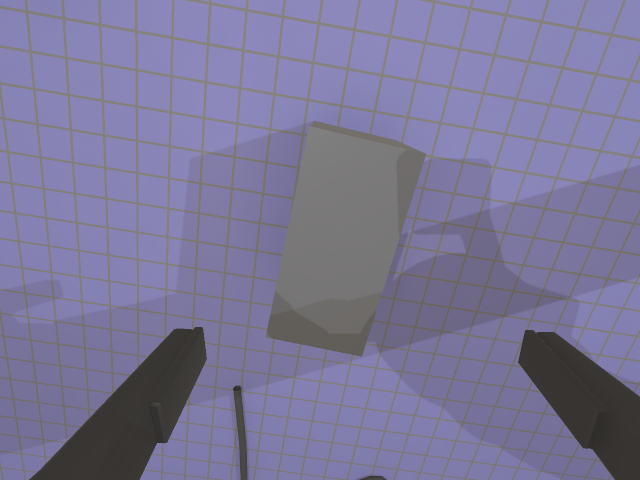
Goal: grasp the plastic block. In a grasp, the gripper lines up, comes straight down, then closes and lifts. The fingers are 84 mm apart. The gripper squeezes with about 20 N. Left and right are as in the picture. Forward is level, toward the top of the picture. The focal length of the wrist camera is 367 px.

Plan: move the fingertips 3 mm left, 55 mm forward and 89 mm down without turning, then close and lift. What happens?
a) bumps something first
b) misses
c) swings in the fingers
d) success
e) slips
e

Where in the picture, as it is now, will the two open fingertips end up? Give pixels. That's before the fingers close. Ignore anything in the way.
(247, 119) and (436, 119)

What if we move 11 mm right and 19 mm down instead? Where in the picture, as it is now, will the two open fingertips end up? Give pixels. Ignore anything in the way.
(259, 306) and (526, 308)

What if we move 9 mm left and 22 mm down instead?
(198, 301) and (458, 303)

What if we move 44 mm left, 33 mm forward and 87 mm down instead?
(161, 167) and (343, 168)

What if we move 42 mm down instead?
(240, 275) and (464, 277)
